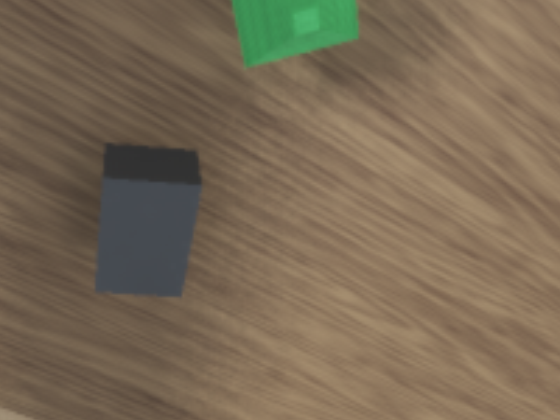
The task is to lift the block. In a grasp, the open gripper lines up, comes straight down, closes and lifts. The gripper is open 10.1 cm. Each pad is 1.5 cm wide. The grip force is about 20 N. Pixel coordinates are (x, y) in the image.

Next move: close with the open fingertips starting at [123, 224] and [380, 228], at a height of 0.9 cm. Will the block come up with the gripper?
No.
